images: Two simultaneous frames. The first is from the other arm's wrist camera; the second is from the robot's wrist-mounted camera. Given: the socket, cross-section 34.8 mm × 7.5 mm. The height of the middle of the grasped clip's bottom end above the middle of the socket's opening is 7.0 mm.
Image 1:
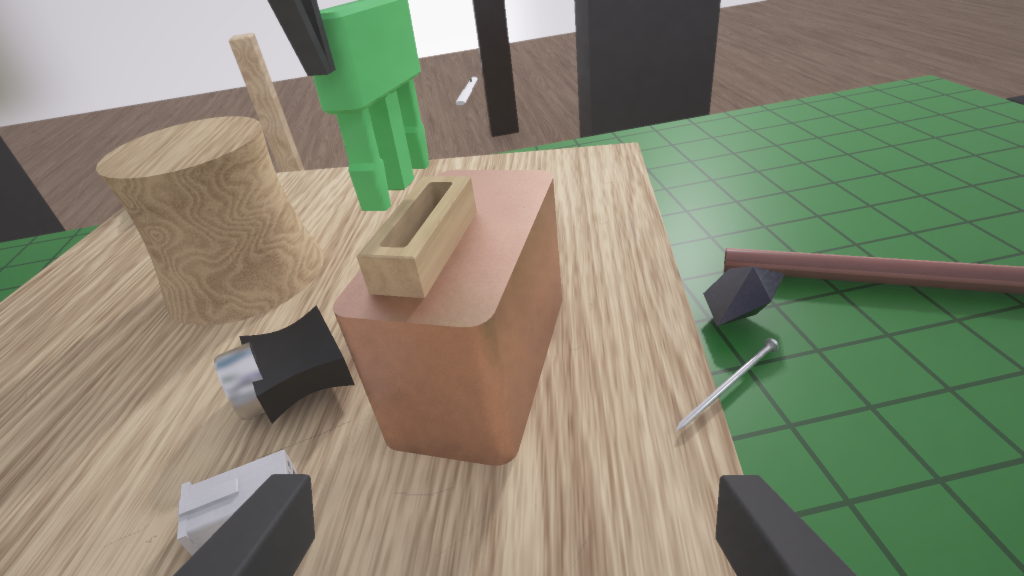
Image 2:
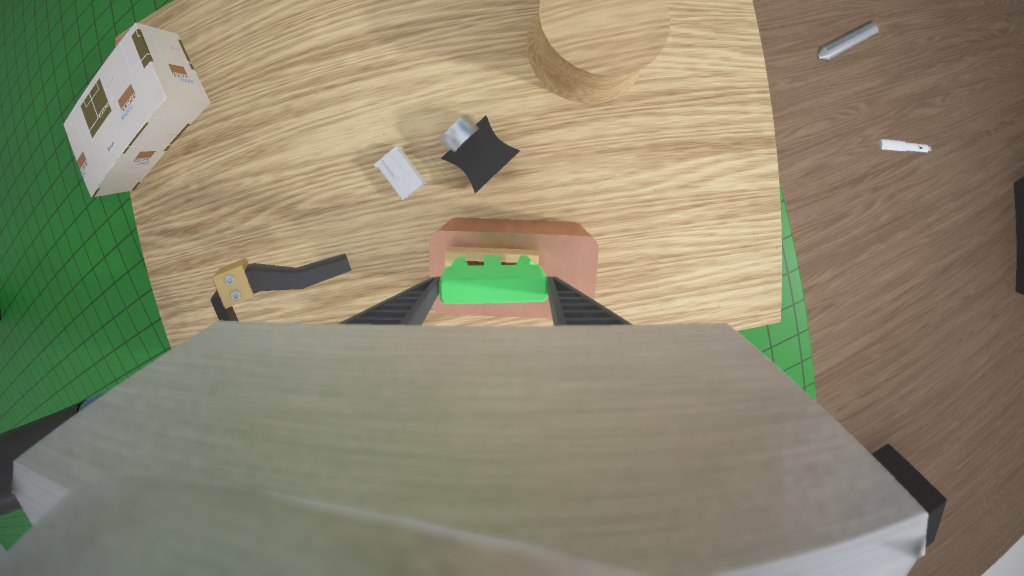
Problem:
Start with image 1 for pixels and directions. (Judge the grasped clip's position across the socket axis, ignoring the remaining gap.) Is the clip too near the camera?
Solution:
No

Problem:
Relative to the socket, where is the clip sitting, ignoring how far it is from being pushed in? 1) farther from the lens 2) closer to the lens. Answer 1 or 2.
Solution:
1

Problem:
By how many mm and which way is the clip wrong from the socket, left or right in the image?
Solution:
3.6 mm left

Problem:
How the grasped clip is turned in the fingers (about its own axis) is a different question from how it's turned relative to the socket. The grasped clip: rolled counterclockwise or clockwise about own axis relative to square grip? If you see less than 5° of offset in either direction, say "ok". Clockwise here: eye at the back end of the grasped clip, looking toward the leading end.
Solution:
ok

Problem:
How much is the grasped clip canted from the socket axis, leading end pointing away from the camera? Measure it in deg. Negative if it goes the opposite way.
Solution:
-4

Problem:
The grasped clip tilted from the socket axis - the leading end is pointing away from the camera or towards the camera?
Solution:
Towards

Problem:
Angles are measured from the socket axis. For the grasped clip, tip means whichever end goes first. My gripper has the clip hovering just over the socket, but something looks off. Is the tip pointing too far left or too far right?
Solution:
Too far left.

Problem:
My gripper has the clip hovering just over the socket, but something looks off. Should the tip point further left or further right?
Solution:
Further right.
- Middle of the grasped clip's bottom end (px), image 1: (398, 185)
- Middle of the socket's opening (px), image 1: (418, 211)
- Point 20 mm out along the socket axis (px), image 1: (401, 139)
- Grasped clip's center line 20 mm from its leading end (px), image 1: (380, 108)
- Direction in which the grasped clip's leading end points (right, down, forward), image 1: [0.10, 0.84, 0.53]
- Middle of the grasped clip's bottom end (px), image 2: (492, 263)
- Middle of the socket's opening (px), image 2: (490, 269)
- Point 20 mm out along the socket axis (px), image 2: (487, 281)
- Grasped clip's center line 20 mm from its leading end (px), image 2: (492, 274)
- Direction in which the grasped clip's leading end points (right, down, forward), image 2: [-0.05, -0.27, 0.96]
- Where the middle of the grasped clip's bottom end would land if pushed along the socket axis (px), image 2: (493, 259)
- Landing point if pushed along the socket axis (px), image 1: (404, 209)
